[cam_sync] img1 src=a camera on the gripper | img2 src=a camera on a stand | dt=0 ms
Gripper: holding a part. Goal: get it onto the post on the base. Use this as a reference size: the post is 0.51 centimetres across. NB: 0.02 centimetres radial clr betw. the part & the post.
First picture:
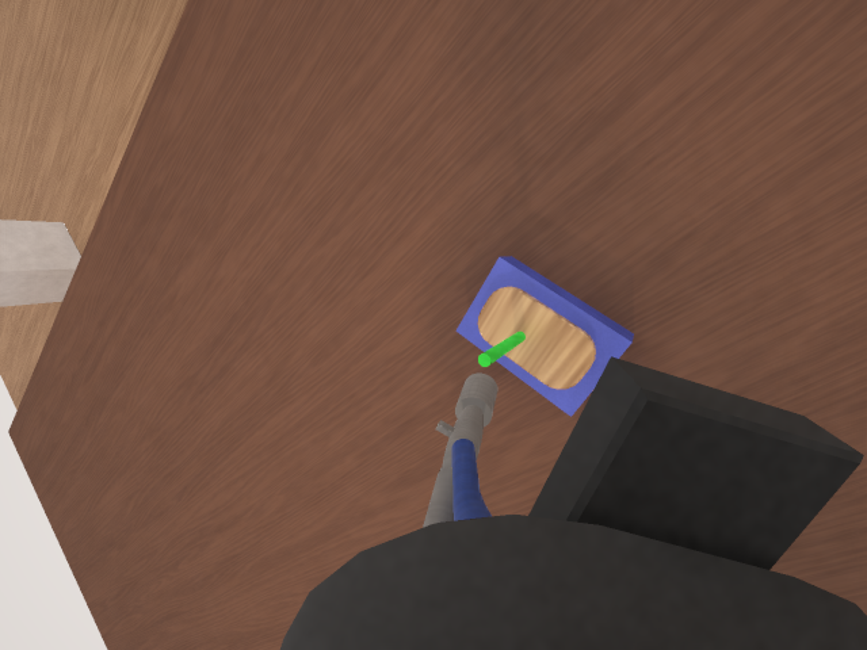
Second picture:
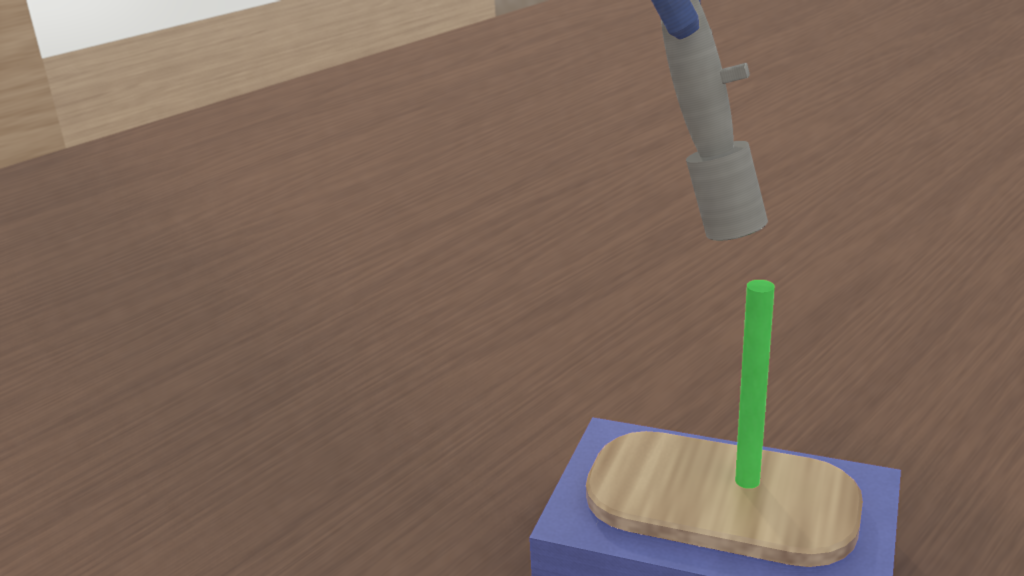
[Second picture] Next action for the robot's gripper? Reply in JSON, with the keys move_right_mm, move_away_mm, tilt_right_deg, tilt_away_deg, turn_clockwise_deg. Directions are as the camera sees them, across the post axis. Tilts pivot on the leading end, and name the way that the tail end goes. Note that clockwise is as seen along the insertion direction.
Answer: {"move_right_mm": 5.0, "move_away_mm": -6.0, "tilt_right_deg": 17, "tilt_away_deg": -7, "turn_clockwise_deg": 0}
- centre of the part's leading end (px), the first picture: (480, 387)
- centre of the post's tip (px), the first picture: (484, 360)
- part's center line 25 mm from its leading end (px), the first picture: (468, 431)
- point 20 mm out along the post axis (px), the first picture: (462, 374)
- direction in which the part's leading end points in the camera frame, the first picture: [0.26, -0.39, 0.89]
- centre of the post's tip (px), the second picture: (760, 285)
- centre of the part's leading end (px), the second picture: (737, 229)
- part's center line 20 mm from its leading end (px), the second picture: (711, 130)
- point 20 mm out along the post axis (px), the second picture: (767, 188)
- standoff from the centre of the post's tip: 9 mm
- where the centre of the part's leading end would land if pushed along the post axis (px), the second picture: (734, 270)
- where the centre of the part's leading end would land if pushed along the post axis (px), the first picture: (489, 380)

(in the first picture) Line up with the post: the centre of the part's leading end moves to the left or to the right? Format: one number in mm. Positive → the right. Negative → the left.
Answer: -2

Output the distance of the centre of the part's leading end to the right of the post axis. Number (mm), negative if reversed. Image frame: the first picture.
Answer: 2
